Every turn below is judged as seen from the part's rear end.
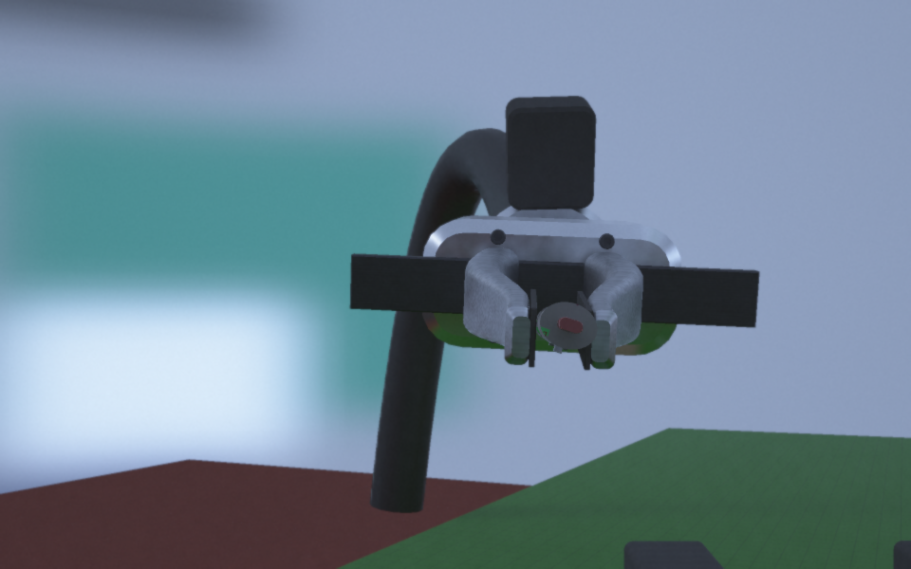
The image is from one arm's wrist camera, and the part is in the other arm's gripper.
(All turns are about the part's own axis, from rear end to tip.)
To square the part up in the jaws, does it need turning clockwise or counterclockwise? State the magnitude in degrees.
16° clockwise

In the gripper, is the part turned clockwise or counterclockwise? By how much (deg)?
16° counterclockwise
